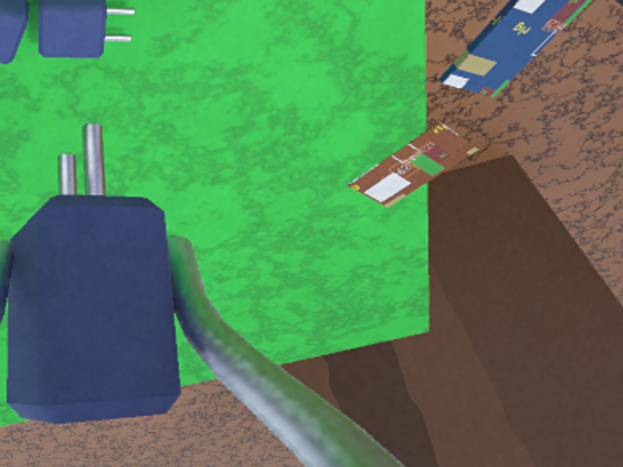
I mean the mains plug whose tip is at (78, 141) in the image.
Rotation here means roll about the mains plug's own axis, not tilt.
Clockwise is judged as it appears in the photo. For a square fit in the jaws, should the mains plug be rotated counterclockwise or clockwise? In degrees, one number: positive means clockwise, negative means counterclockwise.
-18
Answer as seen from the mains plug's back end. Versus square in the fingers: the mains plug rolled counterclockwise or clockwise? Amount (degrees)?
Clockwise, 18°
